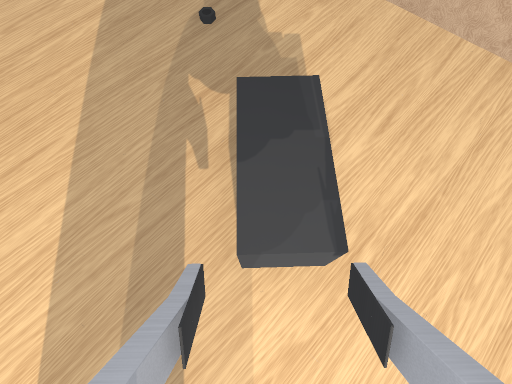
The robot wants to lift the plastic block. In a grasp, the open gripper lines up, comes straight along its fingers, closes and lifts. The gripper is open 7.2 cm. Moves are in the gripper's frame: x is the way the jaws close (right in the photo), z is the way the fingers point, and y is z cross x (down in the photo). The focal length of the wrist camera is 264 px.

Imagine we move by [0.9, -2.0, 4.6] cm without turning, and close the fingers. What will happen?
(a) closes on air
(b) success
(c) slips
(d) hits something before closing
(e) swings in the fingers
b
